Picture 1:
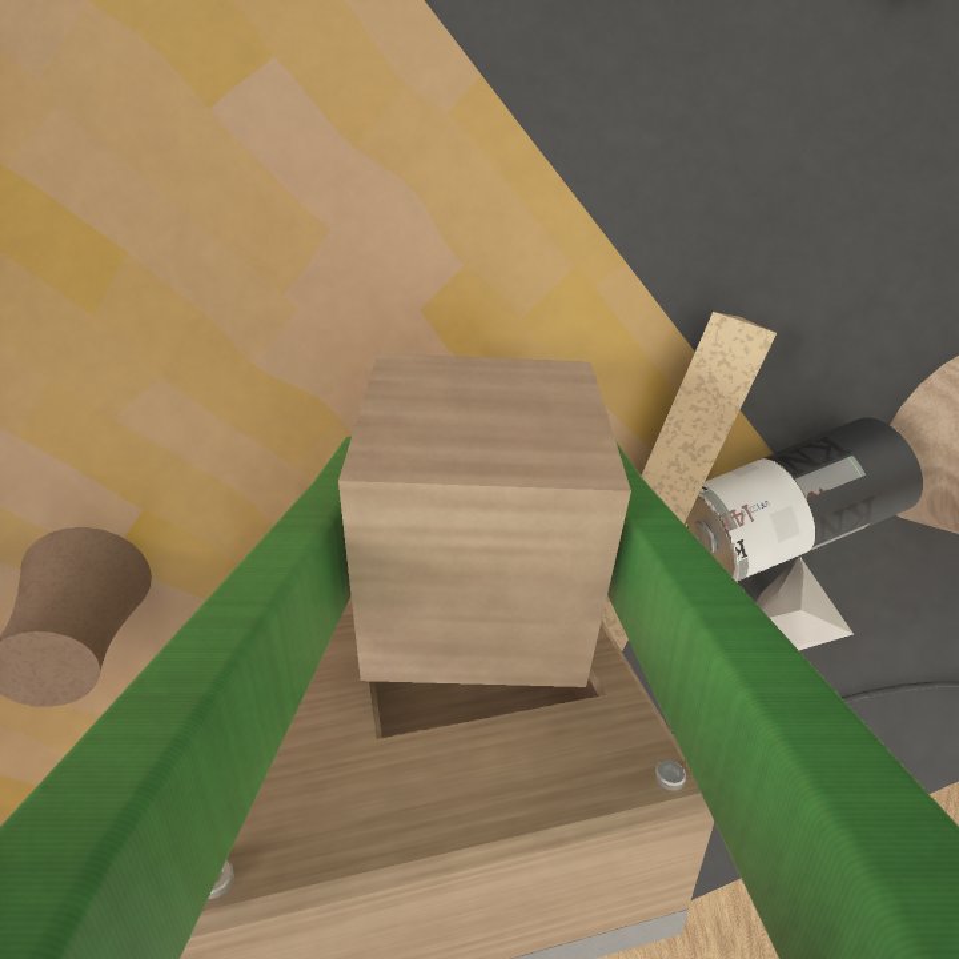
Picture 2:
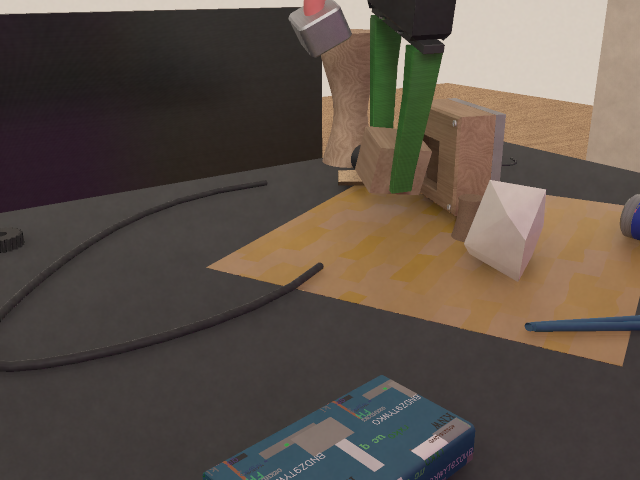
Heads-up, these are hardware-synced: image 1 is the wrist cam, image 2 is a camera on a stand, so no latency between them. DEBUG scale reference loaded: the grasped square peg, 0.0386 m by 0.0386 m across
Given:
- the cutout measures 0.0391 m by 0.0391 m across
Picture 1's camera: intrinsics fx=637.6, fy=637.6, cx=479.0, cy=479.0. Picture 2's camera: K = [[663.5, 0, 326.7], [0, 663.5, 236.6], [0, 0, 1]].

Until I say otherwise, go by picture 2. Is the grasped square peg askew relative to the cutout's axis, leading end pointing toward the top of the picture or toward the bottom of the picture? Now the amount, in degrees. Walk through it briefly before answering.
Leading end at (416, 162)
30 mm back along its center line: (381, 160)
If it were straight, that would be at (381, 165)
The difference has a component of 5.0 px toward the top of the picture
At about 1.28 px/mm, that's 5.0 / 1.28 = 3.9 mm
Its back end leans asin(3.9 / 30) = 7° that way, so its leading end points toward the bottom of the picture
Answer: 7° down

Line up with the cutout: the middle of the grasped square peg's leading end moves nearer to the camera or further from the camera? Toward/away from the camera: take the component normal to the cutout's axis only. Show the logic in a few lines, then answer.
Picture 2: leading end at (416, 162), cutout at (426, 161)
Picture 1: leading end at (474, 599), cutout at (469, 635)
Let g be the gap along the axis, d the offset away from picture 2's camera, and s the offset downward in picture 2
s ≈ 0.3 mm
In picture 2 it looks 8.1 mm out along the axis: 0.91 g + 0.42 d = 8.1
In picture 1 it looks 1.1 mm across the axis (right is positive): 0.88 d - 0.48 s = 1.1
Solving: g = 8.2 mm, d = 1.4 mm
Answer: nearer

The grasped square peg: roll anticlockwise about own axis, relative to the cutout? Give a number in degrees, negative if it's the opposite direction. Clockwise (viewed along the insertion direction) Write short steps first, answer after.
Across its leading end, its midline runs from (410, 183) to (422, 140)
Matched to the cutout, that would run from (412, 185) to (420, 138)
So it's rolled about 14° clockwise
Answer: -14

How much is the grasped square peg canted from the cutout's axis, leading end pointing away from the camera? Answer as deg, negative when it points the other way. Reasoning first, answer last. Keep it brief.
Leading end at (416, 162)
30 mm back along its center line: (381, 160)
If it were straight, that would be at (381, 165)
The difference has a component of 0.5 px nearer to the camera
At about 0.46 px/mm, that's 0.5 / 0.46 = 1.1 mm
Its back end leans asin(1.1 / 30) = 2° that way, so its leading end points further from the camera
Answer: 2
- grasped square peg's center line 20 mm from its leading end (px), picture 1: (479, 521)
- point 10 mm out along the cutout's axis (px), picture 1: (469, 596)
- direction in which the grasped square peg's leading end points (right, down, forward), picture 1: [-0.04, 0.80, 0.59]
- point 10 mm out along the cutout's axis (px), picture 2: (415, 162)
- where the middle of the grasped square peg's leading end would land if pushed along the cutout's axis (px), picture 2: (425, 161)
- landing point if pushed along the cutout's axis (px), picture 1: (474, 632)

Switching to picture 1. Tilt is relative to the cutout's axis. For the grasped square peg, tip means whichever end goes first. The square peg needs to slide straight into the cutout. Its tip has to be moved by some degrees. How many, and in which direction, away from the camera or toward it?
8 degrees, toward the camera.

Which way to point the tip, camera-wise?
Toward the camera.
